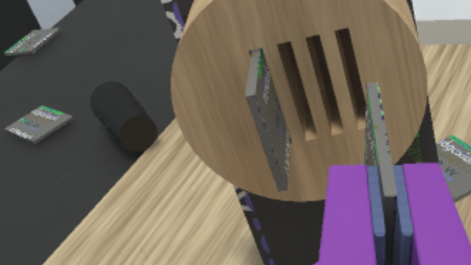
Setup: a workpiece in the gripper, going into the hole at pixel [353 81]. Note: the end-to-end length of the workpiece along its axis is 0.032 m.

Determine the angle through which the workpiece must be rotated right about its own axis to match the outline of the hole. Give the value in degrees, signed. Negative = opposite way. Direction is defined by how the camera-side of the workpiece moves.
-12
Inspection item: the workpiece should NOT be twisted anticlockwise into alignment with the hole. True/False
False
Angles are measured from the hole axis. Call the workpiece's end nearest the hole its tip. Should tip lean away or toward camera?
away
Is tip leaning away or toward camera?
toward
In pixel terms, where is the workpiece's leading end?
x=370, y=133
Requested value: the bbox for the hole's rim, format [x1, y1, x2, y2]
[334, 27, 371, 129]
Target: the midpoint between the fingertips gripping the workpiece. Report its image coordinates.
x=382, y=211
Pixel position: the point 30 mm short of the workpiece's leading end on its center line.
x=386, y=239
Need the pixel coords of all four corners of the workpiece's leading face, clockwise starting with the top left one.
x=366, y=82, x=377, y=81, x=373, y=178, x=363, y=178
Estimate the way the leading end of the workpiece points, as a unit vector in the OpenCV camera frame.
[-0.03, -0.69, 0.72]
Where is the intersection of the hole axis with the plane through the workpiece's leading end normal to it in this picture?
x=358, y=129
